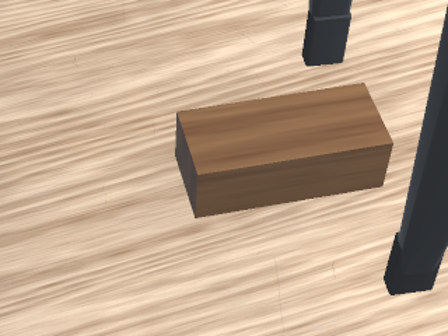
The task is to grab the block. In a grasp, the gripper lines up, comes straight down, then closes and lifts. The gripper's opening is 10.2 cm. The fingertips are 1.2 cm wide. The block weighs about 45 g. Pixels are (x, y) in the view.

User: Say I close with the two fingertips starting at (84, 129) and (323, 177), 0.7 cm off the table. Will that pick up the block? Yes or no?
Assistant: No
